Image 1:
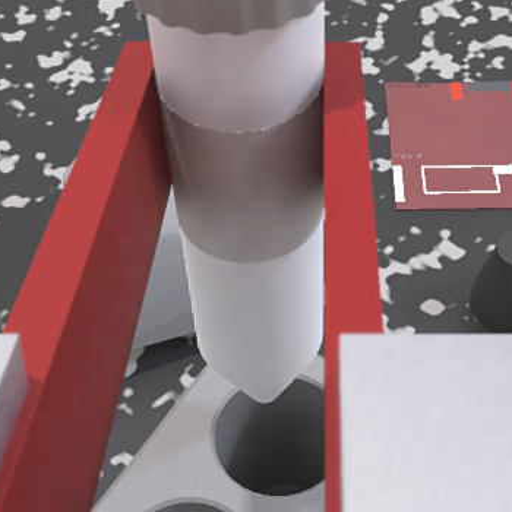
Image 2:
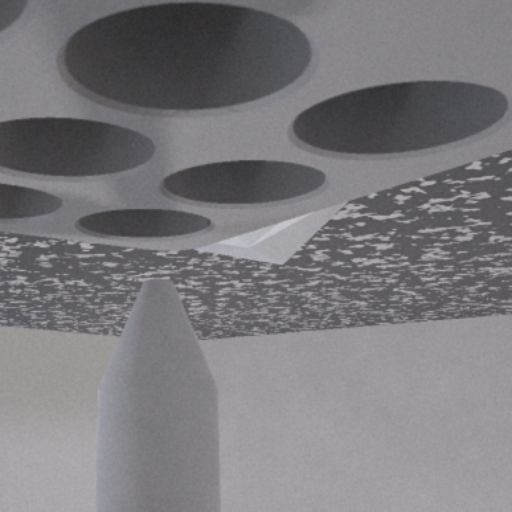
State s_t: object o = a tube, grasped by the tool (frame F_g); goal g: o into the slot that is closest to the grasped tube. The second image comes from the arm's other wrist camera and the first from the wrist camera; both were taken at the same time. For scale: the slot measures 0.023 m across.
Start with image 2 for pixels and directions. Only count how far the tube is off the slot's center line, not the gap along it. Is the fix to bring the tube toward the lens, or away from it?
Toward the lens, 3 mm.

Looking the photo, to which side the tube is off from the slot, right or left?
Right

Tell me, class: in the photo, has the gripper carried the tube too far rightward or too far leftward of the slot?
It has carried it too far rightward.

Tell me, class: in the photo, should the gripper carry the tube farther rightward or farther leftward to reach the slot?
It should carry it farther leftward.
